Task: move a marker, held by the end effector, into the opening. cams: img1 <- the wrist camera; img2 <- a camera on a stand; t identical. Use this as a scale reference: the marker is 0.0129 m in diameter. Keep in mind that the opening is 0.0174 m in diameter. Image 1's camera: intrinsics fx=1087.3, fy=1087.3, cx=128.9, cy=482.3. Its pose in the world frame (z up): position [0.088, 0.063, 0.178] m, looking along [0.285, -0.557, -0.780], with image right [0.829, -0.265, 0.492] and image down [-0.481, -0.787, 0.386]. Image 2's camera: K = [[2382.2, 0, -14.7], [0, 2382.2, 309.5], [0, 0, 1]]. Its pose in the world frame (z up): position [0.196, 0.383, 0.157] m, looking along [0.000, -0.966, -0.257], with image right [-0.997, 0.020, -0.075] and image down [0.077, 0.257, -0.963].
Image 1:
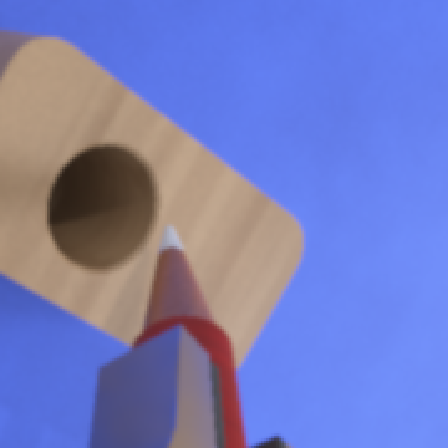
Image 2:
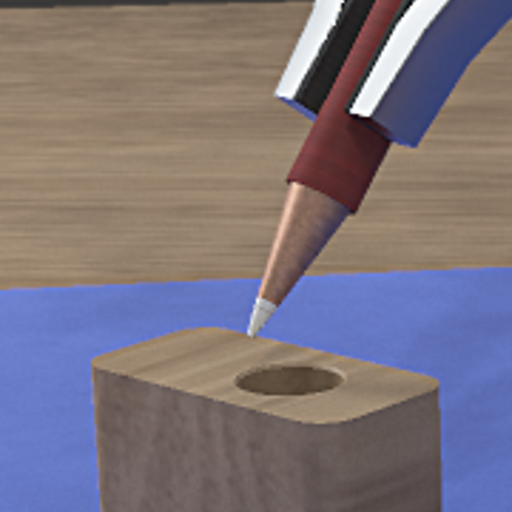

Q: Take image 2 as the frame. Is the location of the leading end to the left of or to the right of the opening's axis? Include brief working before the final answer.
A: Leading end at (250, 336), opening at (290, 379)
Gap along the axis ≈ 6.5 mm
Pushed straight in, it lands at (252, 374)
Its miss has a component of 38.0 px to the left
Scale that way ≈ 6.11 px/mm
Offset = 38.0 / 6.11 = 6.2 mm
Answer: left

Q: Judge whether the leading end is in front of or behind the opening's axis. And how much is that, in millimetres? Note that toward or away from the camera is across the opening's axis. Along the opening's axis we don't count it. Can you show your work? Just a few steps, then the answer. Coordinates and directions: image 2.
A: Image 2: leading end at (250, 336), opening at (290, 379)
Image 1: leading end at (168, 229), opening at (104, 209)
Let g be the gap along the axis, d the offset away from image 2's camera, and s the offset to the right in image 2
s ≈ -6.2 mm
In image 2 it looks 7.2 mm out along the axis: 0.96 g + 0.29 d = 7.2
In image 1 it looks -0.7 mm across the axis (down is positive): 0.82 d + 0.58 s = -0.7
Solving: g = 6.4 mm, d = 3.5 mm
Answer: behind, 3.5 mm

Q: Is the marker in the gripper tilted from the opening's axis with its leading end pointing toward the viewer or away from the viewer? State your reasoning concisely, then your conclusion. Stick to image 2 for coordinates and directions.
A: If it were straight, the marker would be seen about 74° from end-on
It's seen about 94° from end-on
Its tail end leans 94 - 74 = 20° away from the viewer, so its leading end points toward the viewer
Answer: toward

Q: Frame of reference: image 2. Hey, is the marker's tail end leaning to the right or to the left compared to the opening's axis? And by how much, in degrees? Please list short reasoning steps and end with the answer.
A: Leading end at (250, 336)
30 mm back along its center line: (331, 174)
If it were straight, that would be at (241, 158)
The difference has a component of 90.0 px to the right
At about 6.17 px/mm, that's 90.0 / 6.17 = 14.6 mm
Its tail end leans asin(14.6 / 30) = 29° that way, so its leading end points to the left
Answer: right, 29°

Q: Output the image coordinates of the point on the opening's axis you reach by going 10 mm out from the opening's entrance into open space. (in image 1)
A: (139, 223)

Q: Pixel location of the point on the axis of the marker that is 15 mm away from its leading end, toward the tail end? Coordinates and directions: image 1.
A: (175, 299)

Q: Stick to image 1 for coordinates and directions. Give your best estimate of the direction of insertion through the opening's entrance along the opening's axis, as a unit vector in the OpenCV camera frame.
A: [-0.49, -0.39, 0.78]

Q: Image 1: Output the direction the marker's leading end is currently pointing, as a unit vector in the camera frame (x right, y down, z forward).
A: [-0.04, -0.76, 0.65]

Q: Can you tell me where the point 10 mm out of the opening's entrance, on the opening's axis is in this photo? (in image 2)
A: (287, 320)

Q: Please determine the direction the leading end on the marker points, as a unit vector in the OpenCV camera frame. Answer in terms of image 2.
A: [-0.45, 0.89, -0.02]

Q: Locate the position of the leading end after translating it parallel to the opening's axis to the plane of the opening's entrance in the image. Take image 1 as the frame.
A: (145, 220)
